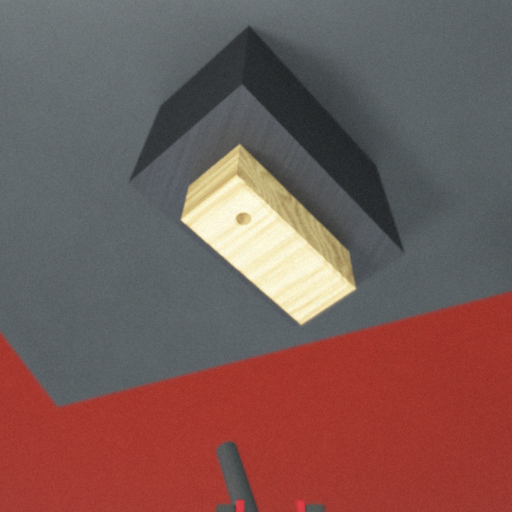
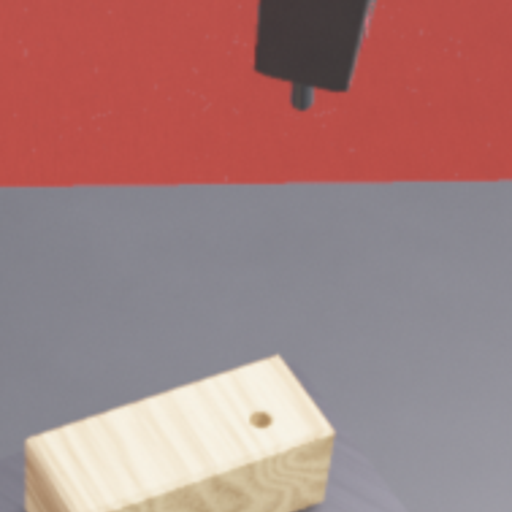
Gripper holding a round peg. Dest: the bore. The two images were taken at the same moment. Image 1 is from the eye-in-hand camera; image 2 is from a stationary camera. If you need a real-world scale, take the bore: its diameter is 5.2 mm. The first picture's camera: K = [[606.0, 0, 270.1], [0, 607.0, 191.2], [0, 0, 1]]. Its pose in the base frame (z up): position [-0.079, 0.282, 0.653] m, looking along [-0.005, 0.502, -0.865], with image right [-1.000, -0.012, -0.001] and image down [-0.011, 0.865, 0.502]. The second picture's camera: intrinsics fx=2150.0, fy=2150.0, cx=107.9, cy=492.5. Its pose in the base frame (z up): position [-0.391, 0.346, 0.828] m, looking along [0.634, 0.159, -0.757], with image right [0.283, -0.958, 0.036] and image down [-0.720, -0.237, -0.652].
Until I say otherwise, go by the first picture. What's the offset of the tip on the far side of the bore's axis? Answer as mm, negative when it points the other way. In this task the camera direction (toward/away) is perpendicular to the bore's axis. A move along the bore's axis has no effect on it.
0.2

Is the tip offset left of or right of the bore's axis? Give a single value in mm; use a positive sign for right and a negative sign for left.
-0.1

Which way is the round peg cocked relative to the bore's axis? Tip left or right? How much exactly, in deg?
19 deg left

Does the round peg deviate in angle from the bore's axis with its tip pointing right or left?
Left

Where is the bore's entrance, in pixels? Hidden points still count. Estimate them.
(243, 219)

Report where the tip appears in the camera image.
(226, 449)

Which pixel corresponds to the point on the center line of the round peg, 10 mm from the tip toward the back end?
(239, 491)

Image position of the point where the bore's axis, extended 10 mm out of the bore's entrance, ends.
(242, 236)

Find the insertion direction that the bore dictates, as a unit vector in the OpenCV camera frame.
[0.00, -0.50, 0.86]

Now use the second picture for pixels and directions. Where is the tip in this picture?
(301, 101)

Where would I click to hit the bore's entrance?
(260, 418)

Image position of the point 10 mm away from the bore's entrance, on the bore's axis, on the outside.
(264, 387)

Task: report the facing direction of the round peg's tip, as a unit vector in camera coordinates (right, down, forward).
[0.06, 0.38, 0.92]

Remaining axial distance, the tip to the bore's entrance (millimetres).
88.0 mm

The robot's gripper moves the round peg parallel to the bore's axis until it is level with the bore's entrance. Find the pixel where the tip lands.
(260, 417)

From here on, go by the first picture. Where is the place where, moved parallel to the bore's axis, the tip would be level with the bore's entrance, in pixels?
(243, 220)

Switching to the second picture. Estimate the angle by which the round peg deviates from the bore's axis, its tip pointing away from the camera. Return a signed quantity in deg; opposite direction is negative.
19

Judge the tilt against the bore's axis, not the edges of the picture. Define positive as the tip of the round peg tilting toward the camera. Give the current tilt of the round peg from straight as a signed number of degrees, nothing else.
-19
